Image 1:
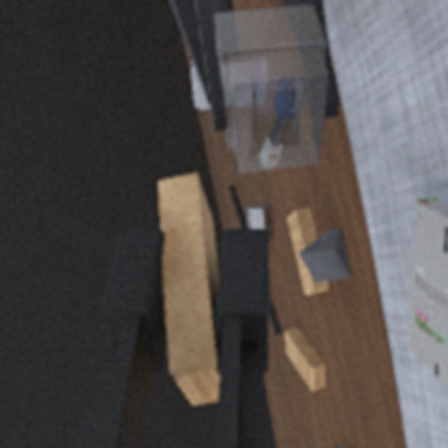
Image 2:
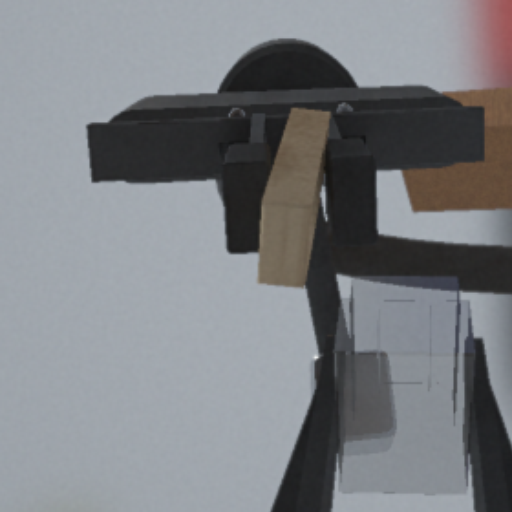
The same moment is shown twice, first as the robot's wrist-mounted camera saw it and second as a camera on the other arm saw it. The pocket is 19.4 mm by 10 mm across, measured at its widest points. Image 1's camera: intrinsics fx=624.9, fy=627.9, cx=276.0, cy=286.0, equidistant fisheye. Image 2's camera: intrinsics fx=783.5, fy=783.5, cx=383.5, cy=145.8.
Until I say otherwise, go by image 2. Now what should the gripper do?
Turn the held piece 7 degrees clockwise, as seen from its tail end. Move the held piece 26 mm right and 17 mm farther from the camera. Then slide it straight in.
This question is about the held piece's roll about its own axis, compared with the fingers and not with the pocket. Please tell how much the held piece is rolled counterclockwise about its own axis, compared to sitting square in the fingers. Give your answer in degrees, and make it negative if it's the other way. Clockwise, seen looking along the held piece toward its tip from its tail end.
6
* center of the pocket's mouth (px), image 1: [280, 127]
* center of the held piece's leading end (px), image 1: [186, 199]
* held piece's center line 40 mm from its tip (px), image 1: [199, 345]
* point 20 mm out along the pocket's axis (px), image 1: [296, 196]
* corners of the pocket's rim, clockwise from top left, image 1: [257, 98], [303, 94], [299, 152], [258, 157]
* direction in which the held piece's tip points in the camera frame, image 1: [-0.15, -0.85, 0.51]
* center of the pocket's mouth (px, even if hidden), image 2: [404, 337]
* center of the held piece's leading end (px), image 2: [283, 247]
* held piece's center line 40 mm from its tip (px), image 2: [304, 160]
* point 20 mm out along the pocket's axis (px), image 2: [405, 279]
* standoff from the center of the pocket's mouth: 2 mm
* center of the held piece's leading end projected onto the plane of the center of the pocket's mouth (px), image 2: [282, 251]
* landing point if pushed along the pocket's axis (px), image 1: [186, 194]
